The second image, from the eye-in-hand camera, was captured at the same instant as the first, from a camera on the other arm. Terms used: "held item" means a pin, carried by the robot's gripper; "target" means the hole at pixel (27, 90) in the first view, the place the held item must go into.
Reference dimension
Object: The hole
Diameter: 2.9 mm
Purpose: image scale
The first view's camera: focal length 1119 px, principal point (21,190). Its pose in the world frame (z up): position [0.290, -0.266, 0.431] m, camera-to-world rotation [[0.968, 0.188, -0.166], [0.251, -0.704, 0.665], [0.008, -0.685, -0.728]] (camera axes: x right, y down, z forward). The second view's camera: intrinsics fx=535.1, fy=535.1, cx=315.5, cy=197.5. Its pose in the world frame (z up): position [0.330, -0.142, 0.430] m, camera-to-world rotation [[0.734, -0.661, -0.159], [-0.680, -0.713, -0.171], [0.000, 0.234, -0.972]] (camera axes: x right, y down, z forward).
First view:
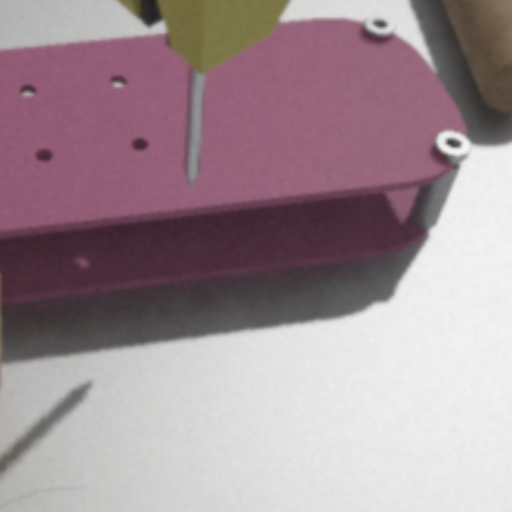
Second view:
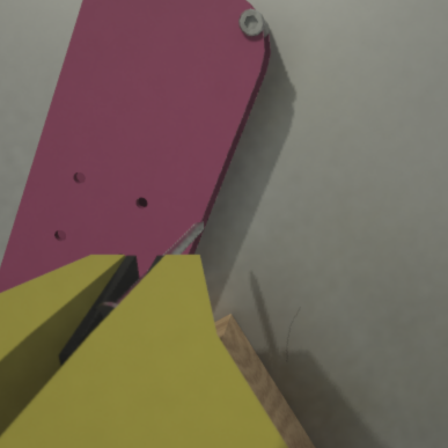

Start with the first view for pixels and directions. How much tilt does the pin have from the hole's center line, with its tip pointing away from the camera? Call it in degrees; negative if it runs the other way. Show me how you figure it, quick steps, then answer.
Tip at (191,186)
10 mm back along its center line: (193,135)
If it were straight, that would be at (199,138)
The difference has a component of 2.6 px away from the camera
At about 4.86 px/mm, that's 2.6 / 4.86 = 0.5 mm
Its tail end leans asin(0.5 / 10) = 3° that way, so its tip points towards the camera
Answer: -3
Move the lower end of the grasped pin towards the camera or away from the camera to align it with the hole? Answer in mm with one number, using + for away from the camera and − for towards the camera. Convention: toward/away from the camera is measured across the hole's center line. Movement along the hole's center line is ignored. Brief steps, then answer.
The first view: tip at (191,186), hole at (27,90)
The second view: tip at (203,222), hole at (60,235)
Let g be the gap along the axis, d the offset away from the first view's camera, and s the offset to the right in the first view
s ≈ 27.0 mm
In the first view it looks -13.8 mm out along the axis: 0.75 g + 0.66 d - 0.06 s = -13.8
In the second view it looks 15.2 mm across the axis (down is positive): -0.95 d - 0.32 s = 15.2
Solving: g = 5.8 mm, d = -25.1 mm
Answer: 25.1
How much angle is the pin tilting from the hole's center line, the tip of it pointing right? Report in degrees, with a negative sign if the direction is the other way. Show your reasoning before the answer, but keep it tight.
Tip at (191,186)
10 mm back along its center line: (193,135)
If it were straight, that would be at (199,138)
The difference has a component of 5.5 px left
At about 7.09 px/mm, that's 5.5 / 7.09 = 0.8 mm
Its tail end leans asin(0.8 / 10) = 5° that way, so its tip points right
Answer: 5
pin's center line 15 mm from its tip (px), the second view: (181,244)
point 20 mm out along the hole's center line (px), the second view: (16,264)
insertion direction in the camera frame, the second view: [0.00, -0.23, 0.97]
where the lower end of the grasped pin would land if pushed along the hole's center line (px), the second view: (208,215)
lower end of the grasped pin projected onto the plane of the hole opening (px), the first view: (186,214)
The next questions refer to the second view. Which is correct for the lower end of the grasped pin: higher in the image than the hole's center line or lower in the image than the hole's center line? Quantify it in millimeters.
higher, 5.1 mm
